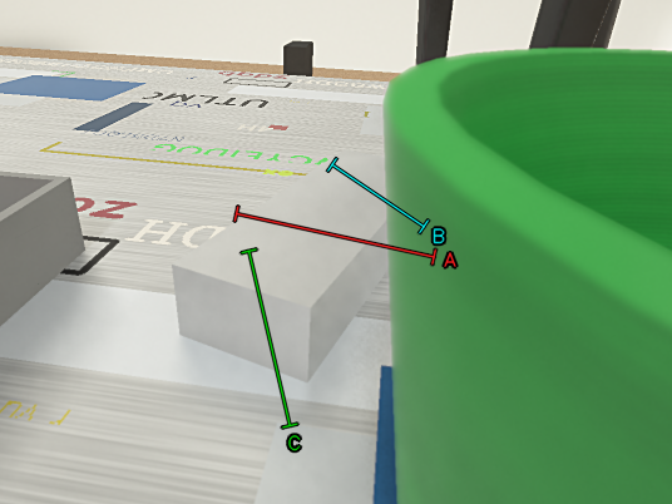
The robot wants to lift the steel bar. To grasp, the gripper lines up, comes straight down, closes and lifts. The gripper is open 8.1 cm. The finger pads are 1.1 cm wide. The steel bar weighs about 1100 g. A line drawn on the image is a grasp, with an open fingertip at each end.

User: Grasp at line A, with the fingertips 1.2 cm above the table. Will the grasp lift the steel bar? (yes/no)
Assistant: yes
